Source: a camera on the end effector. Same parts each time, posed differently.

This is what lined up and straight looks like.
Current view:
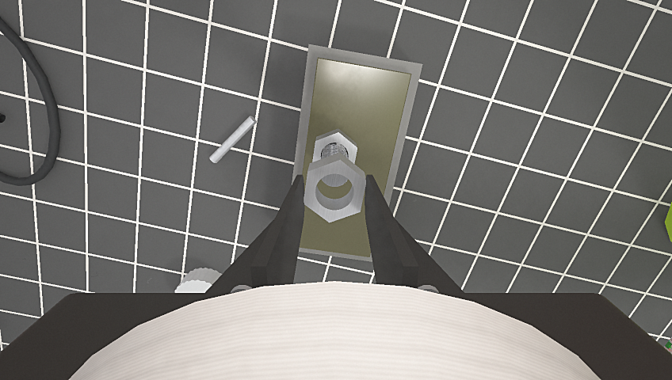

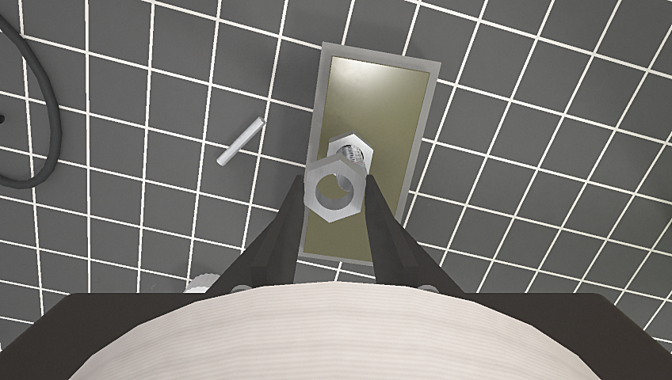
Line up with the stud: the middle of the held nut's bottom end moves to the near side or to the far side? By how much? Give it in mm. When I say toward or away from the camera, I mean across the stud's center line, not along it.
Near side, 0.1 mm
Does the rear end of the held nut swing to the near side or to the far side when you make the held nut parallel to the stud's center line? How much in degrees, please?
0°
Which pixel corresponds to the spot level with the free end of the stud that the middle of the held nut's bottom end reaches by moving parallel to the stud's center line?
(334, 178)

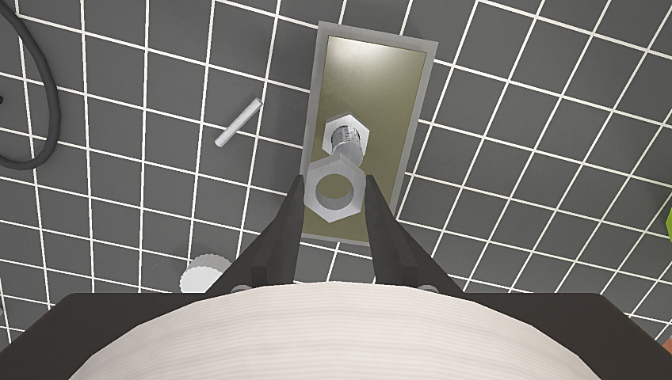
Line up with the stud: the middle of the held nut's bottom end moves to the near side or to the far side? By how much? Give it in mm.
Near side, 8.7 mm
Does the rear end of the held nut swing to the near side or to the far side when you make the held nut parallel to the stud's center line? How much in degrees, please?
Far side, 2°
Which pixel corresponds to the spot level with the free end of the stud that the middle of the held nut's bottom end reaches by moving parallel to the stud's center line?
(334, 174)

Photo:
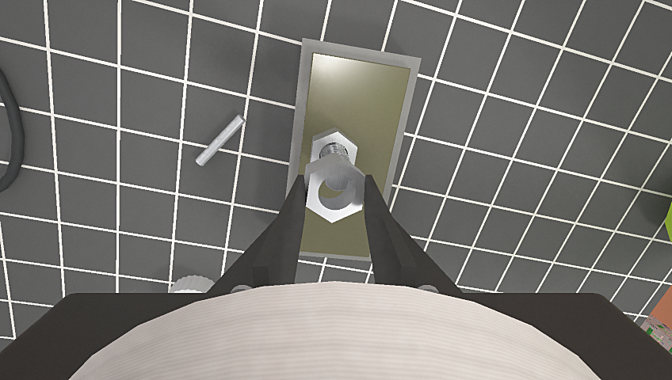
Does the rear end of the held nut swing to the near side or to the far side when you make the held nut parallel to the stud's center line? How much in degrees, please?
Near side, 2°
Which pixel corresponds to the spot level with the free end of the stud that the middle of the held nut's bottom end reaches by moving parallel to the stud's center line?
(329, 177)

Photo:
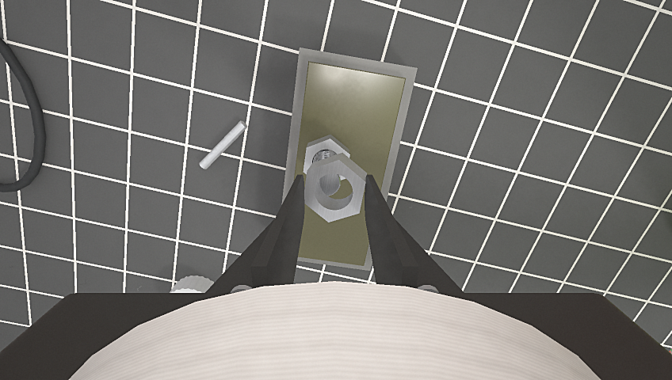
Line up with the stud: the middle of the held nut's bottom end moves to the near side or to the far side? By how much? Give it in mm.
Far side, 2.3 mm
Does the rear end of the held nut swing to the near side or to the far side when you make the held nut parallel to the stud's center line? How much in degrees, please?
0°
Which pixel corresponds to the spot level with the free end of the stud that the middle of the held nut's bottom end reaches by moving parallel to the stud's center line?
(337, 178)

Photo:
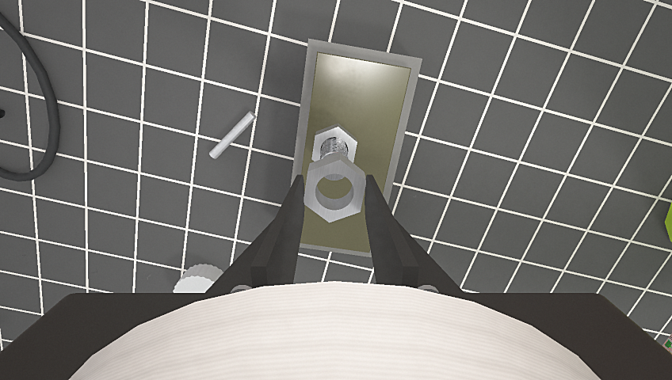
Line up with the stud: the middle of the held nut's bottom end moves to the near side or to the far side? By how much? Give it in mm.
Near side, 3.1 mm
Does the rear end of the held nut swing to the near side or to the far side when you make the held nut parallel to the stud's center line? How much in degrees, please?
0°
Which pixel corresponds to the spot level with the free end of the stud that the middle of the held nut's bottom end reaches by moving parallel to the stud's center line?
(334, 172)

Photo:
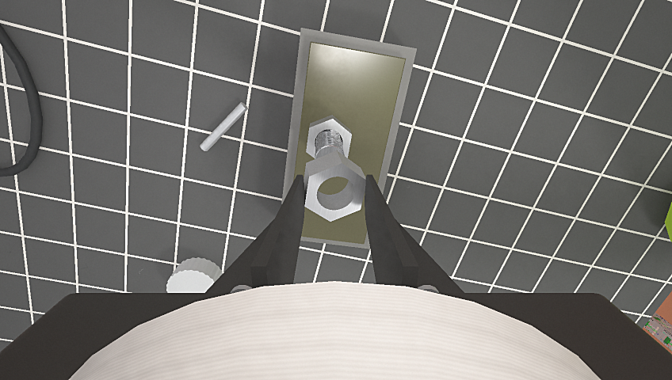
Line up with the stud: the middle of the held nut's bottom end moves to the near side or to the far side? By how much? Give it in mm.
Near side, 4.3 mm
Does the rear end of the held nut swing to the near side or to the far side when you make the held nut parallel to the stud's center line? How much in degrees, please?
Near side, 9°
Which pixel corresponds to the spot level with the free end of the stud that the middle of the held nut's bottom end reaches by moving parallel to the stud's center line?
(330, 168)

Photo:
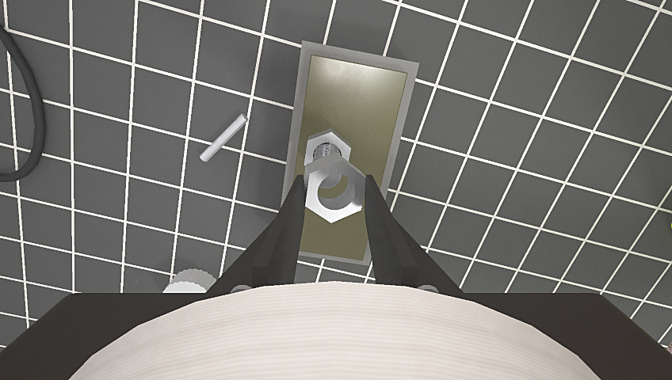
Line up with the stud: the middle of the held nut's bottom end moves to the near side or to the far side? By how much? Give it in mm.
Near side, 1.0 mm
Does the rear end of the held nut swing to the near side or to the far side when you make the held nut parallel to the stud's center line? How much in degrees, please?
Near side, 1°
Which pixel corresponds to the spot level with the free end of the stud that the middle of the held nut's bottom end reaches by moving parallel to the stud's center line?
(330, 176)
